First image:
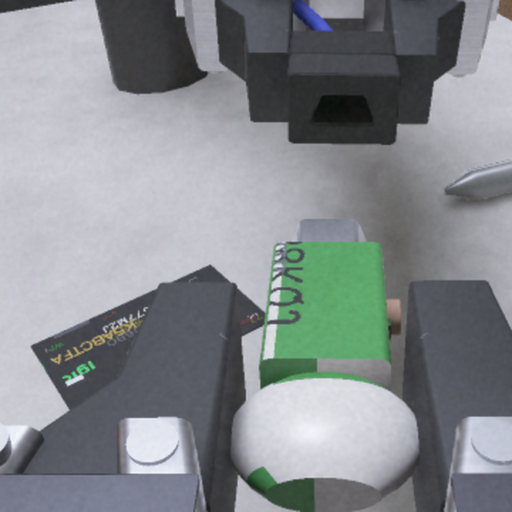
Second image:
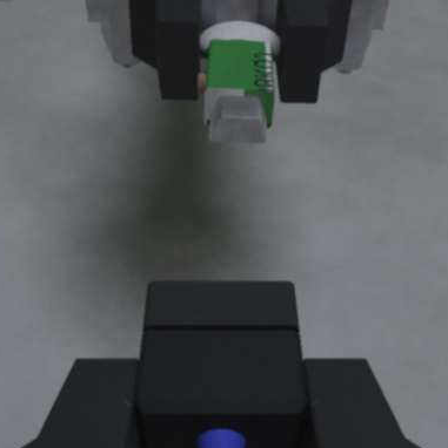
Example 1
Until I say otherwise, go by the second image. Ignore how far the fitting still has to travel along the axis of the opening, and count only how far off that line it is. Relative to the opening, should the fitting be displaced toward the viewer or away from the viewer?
Away from the viewer
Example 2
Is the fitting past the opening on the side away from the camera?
No
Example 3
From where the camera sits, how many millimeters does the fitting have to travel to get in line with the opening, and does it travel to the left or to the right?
3.8 mm, to the left
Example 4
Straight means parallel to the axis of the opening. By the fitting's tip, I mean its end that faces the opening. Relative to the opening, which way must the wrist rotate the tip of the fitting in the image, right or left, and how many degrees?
Right, 2 degrees
